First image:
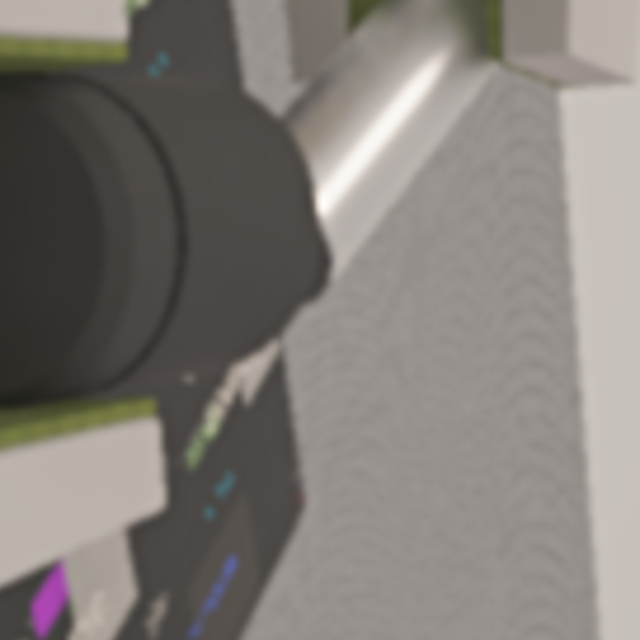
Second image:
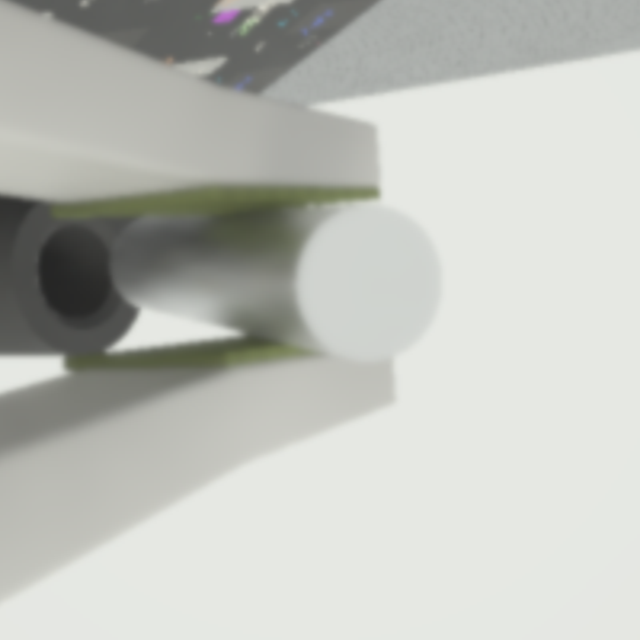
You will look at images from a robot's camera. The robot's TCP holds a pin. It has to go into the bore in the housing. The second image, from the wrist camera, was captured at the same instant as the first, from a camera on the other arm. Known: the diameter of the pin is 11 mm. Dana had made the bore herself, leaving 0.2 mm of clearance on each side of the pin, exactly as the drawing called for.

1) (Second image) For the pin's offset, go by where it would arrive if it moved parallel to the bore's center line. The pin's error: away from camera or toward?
Away from the camera.

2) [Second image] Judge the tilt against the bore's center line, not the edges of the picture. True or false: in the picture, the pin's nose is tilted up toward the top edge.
True

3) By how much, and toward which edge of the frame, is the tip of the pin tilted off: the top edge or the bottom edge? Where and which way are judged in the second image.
2° toward the top edge

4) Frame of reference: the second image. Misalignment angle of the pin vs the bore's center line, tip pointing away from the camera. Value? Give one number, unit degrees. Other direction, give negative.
28

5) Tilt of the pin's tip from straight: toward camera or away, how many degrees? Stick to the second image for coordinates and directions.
Away, 28°
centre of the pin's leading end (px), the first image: [264, 246]
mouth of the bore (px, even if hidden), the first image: [188, 225]
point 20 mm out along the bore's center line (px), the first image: [323, 214]
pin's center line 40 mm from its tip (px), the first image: [461, 7]
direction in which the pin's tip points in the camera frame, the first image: [-0.50, 0.52, -0.69]
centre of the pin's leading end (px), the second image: [157, 263]
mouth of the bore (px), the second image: [82, 271]
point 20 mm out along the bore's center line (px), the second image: [197, 264]
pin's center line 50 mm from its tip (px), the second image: [299, 276]
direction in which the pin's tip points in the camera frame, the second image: [-0.34, -0.04, 0.94]
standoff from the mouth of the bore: 11 mm
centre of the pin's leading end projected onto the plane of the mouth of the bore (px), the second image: [95, 267]
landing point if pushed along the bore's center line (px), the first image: [185, 254]

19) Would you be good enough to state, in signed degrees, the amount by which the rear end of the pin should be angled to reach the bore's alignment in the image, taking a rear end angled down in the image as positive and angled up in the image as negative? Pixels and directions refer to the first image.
+28°

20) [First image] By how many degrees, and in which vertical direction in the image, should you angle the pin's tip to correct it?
28° up
